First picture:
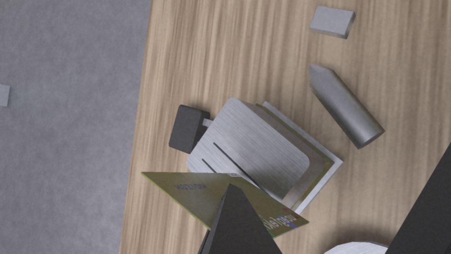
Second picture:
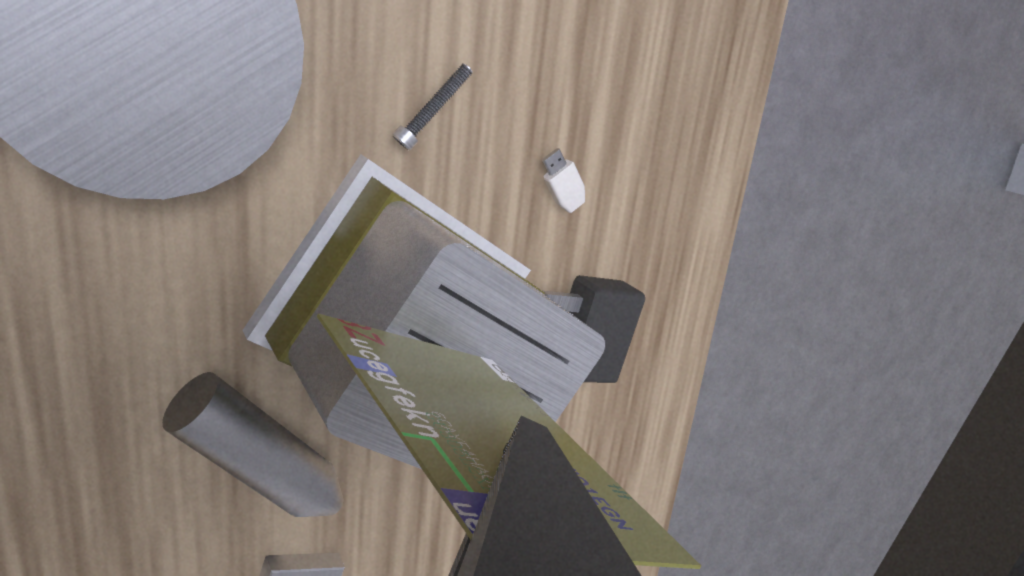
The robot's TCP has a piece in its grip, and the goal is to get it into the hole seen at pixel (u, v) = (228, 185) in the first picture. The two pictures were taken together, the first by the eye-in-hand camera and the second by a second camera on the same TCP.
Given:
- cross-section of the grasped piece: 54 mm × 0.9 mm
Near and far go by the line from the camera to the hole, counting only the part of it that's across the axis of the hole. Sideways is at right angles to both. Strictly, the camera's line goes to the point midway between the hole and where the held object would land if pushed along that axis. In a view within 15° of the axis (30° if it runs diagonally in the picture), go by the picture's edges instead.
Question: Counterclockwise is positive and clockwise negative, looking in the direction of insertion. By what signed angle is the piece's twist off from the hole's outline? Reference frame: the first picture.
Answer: +10.7°

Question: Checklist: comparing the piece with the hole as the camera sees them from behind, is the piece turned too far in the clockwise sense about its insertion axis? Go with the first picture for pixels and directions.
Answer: No

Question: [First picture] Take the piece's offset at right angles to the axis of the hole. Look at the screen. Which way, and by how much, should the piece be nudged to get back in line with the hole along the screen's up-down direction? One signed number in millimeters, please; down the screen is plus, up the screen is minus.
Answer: -11 mm

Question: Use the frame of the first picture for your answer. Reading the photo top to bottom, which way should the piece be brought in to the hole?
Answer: Toward the top

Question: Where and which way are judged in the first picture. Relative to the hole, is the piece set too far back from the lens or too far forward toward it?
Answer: Too far forward toward the lens, 29 mm.

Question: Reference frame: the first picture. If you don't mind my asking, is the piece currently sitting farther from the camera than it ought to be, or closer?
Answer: closer

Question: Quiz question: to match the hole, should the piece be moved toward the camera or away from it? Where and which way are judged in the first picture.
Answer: Away from it
